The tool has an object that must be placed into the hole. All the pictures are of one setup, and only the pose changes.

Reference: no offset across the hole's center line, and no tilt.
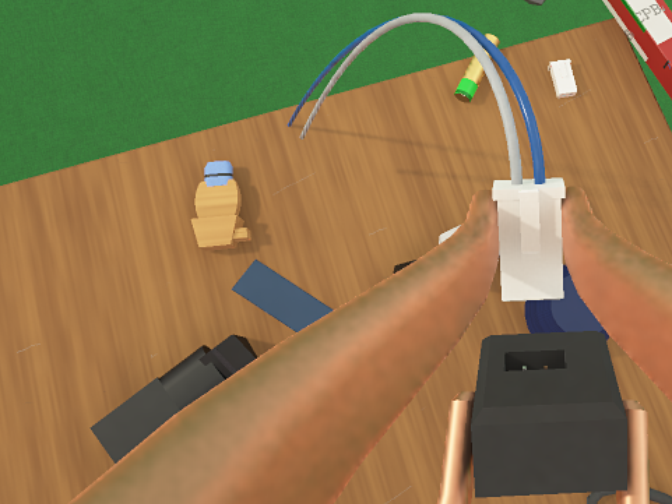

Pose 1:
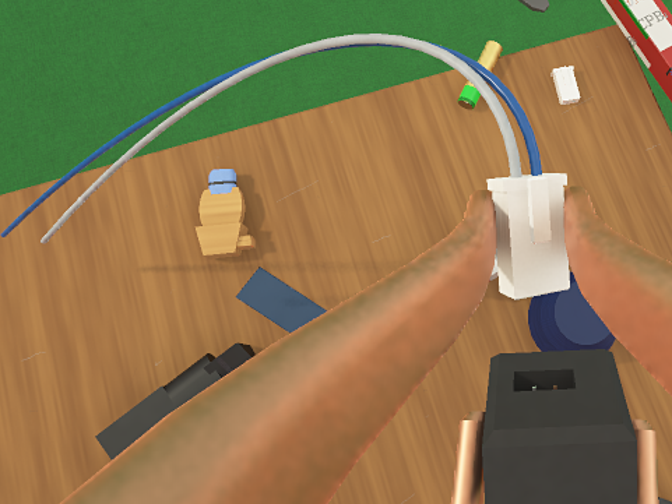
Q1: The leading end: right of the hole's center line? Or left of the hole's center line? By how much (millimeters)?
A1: Left, 1 mm
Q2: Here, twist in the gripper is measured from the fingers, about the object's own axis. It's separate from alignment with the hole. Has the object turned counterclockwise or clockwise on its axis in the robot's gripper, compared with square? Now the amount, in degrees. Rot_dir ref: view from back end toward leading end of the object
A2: Counterclockwise, 26°

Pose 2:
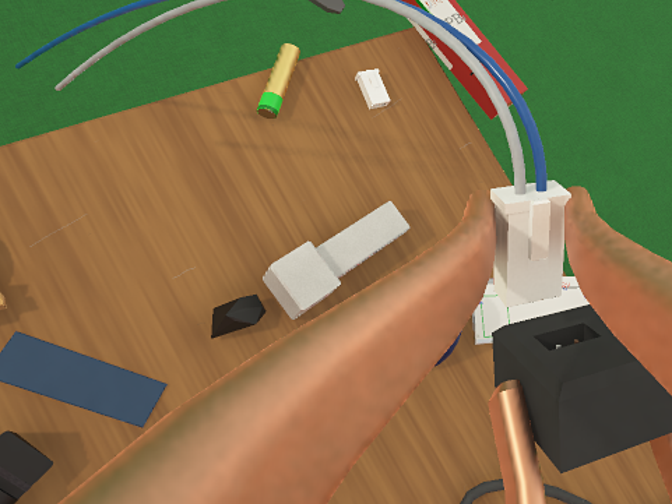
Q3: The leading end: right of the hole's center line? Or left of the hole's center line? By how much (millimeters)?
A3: Left, 8 mm
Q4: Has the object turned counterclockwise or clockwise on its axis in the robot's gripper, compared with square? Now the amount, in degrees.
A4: Counterclockwise, 23°

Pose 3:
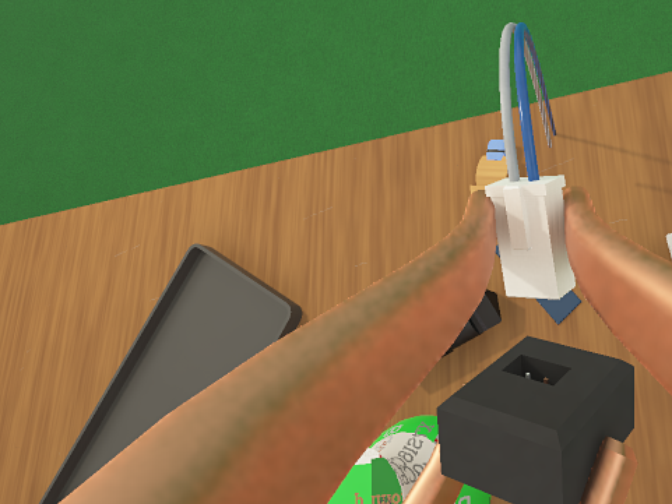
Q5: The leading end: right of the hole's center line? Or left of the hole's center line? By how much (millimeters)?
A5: Right, 1 mm
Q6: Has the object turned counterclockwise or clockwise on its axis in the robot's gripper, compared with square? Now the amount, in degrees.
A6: Clockwise, 31°

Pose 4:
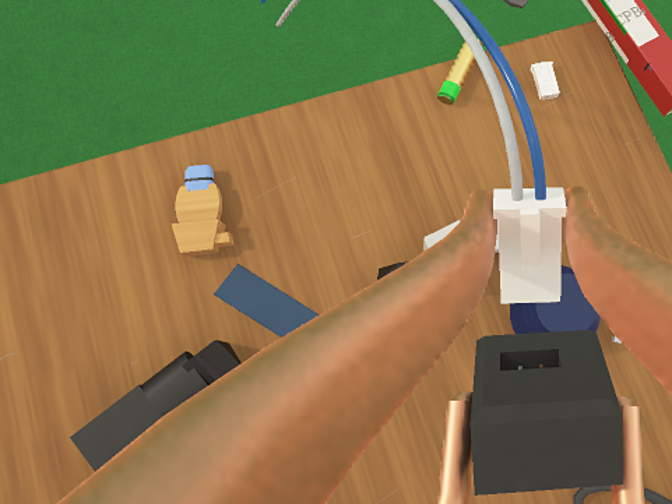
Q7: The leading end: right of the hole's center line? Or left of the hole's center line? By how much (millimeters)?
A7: 0 mm
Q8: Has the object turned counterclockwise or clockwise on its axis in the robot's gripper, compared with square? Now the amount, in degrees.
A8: Counterclockwise, 1°

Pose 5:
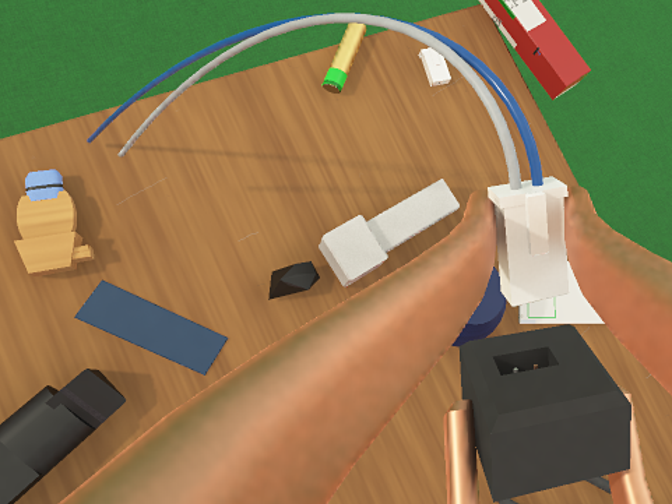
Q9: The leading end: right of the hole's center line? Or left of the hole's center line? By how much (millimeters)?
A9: Right, 2 mm
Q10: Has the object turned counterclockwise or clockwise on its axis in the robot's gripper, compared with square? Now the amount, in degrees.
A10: Counterclockwise, 19°

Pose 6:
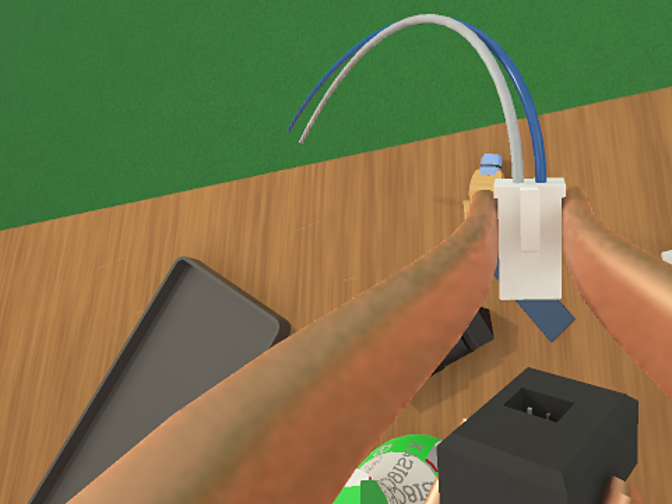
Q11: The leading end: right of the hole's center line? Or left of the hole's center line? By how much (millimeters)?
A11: Left, 1 mm
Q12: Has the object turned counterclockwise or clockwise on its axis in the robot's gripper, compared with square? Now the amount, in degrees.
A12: 0°

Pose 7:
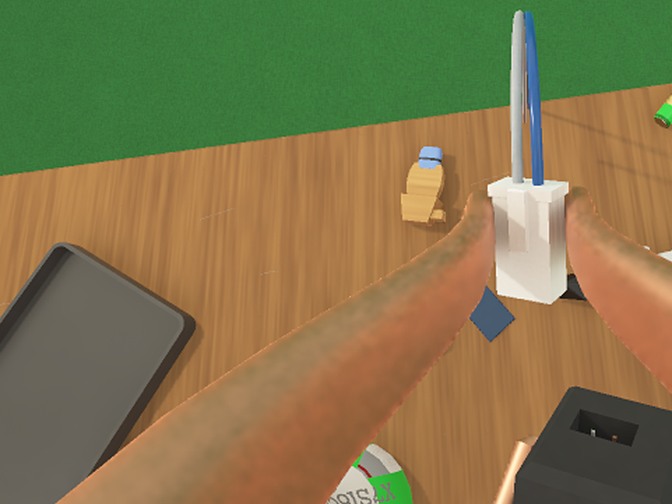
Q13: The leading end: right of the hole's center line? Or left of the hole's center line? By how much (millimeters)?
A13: Left, 16 mm
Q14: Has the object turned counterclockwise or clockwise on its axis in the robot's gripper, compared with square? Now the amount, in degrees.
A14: Clockwise, 29°
